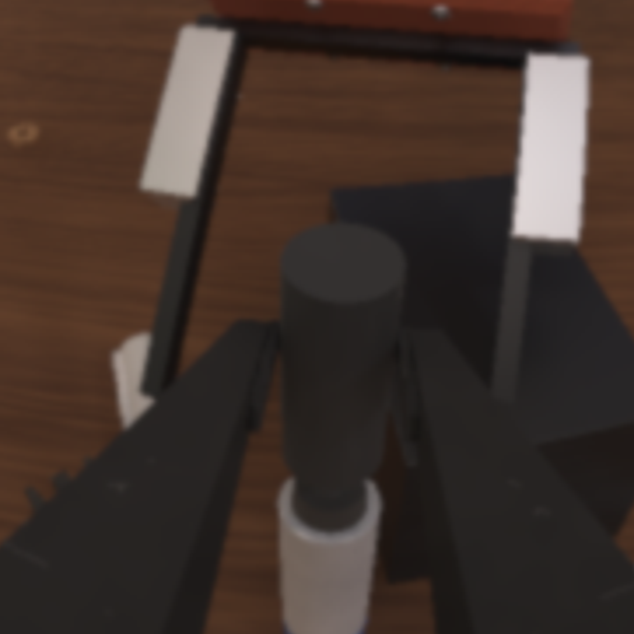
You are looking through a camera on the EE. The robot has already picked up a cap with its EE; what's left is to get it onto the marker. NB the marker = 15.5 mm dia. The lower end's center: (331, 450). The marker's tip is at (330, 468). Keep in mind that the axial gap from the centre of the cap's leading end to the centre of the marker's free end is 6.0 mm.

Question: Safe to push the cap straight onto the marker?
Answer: Yes. It's lined up and straight, so slide it straight on.
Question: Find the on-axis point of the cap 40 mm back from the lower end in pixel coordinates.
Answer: (341, 298)
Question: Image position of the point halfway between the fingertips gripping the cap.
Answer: (338, 335)
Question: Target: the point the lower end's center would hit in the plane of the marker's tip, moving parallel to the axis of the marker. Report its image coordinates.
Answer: (331, 468)
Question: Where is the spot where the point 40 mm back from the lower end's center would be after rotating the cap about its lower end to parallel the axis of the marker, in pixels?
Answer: (338, 298)
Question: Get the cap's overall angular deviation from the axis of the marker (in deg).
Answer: 1°
